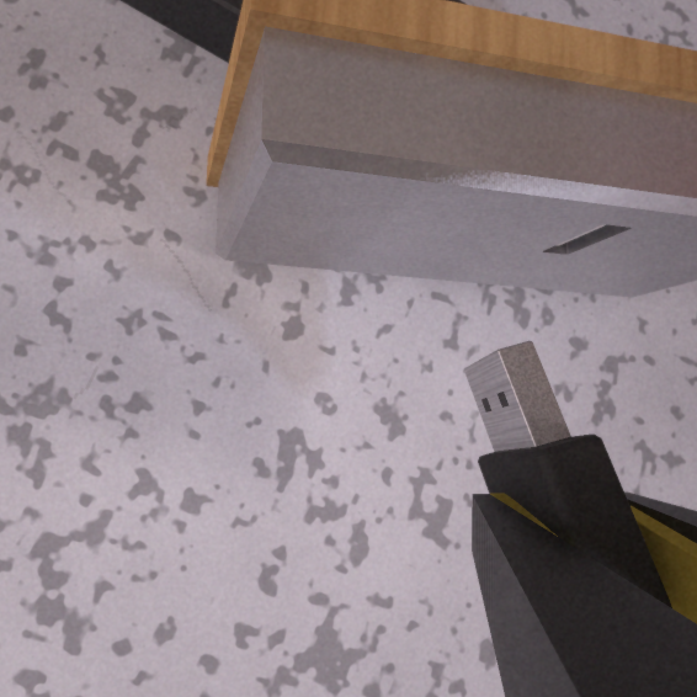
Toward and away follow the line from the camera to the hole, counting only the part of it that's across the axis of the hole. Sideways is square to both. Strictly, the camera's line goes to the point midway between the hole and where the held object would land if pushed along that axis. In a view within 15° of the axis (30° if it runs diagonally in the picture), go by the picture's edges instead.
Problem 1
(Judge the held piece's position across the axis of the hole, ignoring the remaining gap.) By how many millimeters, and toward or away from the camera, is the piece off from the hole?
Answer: 16.3 mm toward the camera.
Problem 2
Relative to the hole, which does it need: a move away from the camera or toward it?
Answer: away
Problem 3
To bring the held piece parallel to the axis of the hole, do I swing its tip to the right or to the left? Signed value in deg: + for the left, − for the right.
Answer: -17
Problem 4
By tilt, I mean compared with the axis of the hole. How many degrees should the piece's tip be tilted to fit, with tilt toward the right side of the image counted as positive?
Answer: 17°
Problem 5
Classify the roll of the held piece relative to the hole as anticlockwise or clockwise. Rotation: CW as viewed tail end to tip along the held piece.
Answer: anticlockwise
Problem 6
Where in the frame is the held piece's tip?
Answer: x=494, y=355
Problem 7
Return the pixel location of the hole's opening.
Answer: x=584, y=240
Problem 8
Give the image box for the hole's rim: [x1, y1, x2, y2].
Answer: [540, 224, 633, 254]
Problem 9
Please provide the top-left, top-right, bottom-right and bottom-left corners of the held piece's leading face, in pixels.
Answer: x=462, y=368, x=496, y=349, x=532, y=339, x=493, y=360
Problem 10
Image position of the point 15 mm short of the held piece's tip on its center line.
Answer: x=539, y=470
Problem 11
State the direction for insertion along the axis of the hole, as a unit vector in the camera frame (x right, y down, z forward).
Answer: [0.03, -0.99, 0.15]
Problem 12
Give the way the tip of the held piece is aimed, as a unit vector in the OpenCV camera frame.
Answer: [-0.26, -0.94, 0.23]
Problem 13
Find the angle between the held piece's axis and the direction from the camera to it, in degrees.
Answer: 85
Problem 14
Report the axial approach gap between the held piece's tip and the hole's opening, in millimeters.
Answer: 19.2
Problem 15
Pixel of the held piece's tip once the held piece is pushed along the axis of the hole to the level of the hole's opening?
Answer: x=489, y=213
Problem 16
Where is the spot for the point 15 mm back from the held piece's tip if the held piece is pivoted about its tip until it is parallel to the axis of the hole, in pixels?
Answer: x=499, y=474
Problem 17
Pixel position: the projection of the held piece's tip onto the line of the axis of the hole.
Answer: x=592, y=367
